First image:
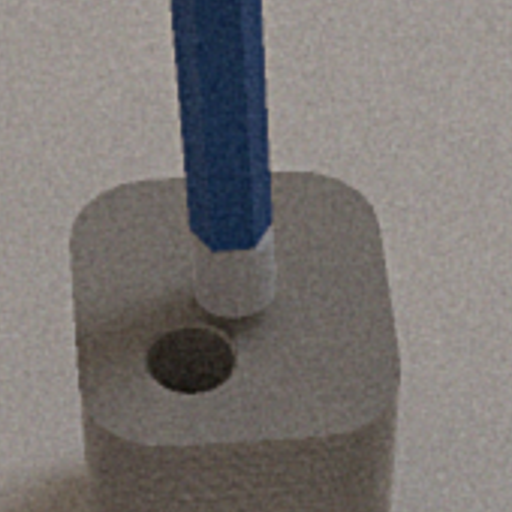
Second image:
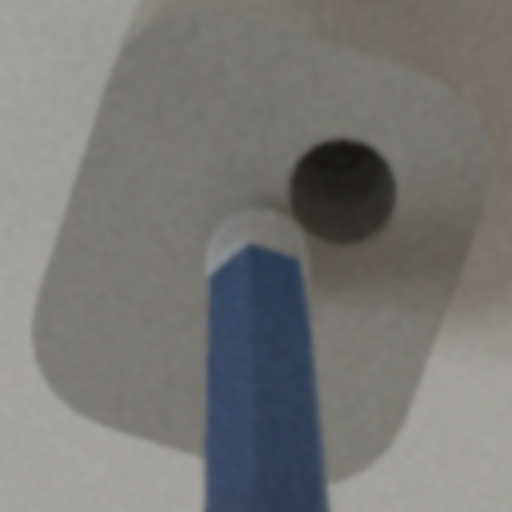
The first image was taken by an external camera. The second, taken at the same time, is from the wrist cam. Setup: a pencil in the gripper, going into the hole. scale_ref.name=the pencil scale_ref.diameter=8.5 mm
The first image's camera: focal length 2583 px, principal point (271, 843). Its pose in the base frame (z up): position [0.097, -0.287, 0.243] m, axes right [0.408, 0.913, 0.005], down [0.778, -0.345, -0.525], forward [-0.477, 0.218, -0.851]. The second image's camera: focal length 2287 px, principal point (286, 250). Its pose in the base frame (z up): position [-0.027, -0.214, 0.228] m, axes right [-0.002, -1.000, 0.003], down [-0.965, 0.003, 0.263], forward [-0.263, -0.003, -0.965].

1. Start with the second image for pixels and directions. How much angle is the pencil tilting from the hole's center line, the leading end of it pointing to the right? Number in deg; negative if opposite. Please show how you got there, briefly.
Leading end at (257, 253)
30 mm back along its center line: (263, 387)
If it were straight, that would be at (253, 365)
The difference has a component of 9.5 px to the right
At about 14.09 px/mm, that's 9.5 / 14.09 = 0.7 mm
Its tail end leans asin(0.7 / 30) = 1° that way, so its leading end points to the left
So: -1
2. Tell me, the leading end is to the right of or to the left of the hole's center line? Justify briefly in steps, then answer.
Leading end at (257, 253), hole at (342, 193)
Gap along the axis ≈ 1.6 mm
Pushed straight in, it lands at (257, 248)
Its miss has a component of 85.0 px to the left
Scale that way ≈ 11.92 px/mm
Offset = 85.0 / 11.92 = 7.1 mm
So: Left
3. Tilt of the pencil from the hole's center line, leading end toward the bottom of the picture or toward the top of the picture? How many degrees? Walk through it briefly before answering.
Leading end at (257, 253)
30 mm back along its center line: (263, 387)
If it were straight, that would be at (253, 365)
The difference has a component of 22.0 px toward the bottom of the picture
At about 13.47 px/mm, that's 22.0 / 13.47 = 1.6 mm
Its tail end leans asin(1.6 / 30) = 3° that way, so its leading end points toward the top of the picture
So: Up, 3°
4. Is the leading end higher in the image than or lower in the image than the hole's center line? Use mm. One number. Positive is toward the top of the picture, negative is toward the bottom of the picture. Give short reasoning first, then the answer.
Leading end at (257, 253), hole at (342, 193)
Gap along the axis ≈ 1.6 mm
Pushed straight in, it lands at (257, 248)
Its miss has a component of 55.1 px toward the bottom of the picture
Scale that way ≈ 11.61 px/mm
Offset = 55.1 / 11.61 = 4.7 mm
So: -4.7
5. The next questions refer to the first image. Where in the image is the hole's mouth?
(190, 358)
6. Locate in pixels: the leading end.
(235, 295)
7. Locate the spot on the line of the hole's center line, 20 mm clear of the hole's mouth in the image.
(186, 216)
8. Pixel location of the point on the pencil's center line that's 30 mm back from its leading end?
(220, 62)
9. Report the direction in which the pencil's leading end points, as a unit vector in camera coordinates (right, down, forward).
[0.04, 0.56, 0.83]
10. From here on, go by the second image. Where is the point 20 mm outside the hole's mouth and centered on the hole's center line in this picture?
(349, 257)
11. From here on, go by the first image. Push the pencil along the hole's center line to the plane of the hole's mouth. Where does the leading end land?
(235, 306)
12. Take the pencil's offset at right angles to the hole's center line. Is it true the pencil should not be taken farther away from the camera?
Yes
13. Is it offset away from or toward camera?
Away
